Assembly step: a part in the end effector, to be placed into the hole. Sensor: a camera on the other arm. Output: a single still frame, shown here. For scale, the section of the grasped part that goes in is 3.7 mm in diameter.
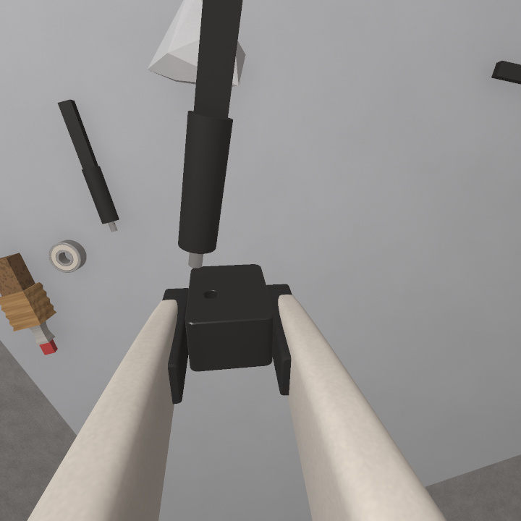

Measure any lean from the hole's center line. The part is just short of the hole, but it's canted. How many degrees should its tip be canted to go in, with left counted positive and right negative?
-9°
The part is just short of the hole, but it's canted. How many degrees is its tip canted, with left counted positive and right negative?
+9°
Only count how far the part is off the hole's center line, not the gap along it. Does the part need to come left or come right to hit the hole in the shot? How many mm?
Right, 3.7 mm
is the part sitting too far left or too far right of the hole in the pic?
too far left
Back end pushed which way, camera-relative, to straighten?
Away from the camera.
